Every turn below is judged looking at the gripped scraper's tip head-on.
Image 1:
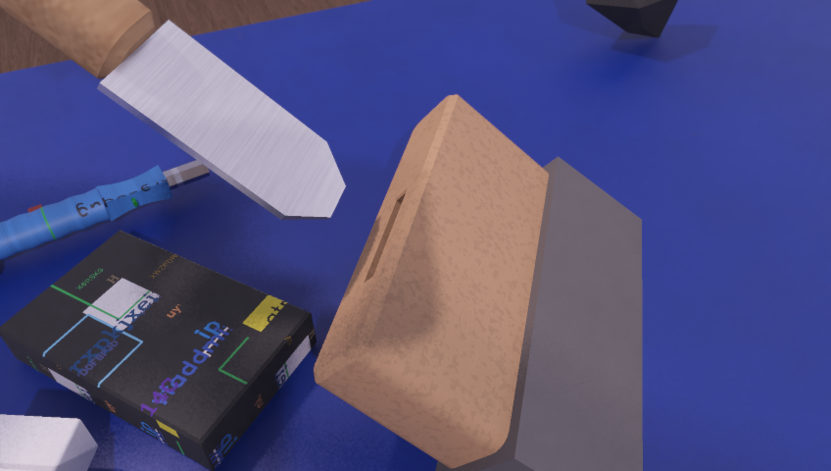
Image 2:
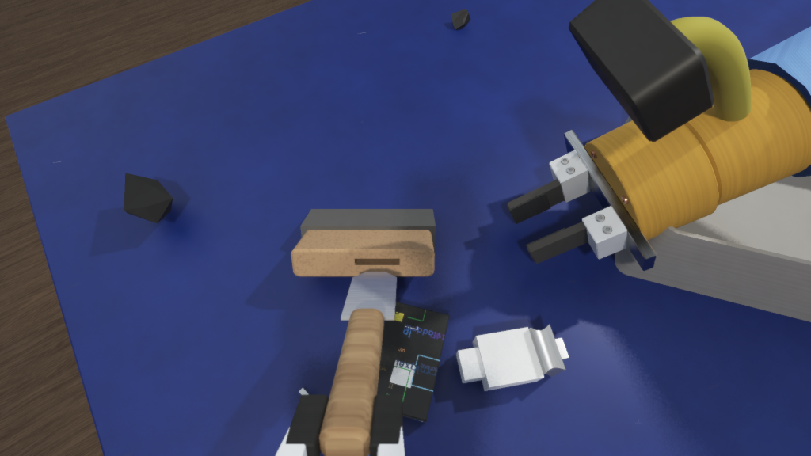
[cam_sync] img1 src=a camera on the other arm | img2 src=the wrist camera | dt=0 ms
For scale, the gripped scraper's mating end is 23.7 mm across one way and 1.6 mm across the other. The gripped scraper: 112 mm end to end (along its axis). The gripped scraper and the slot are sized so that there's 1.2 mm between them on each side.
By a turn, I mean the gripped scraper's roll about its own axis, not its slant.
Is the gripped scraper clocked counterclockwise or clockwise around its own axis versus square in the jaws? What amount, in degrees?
0 degrees
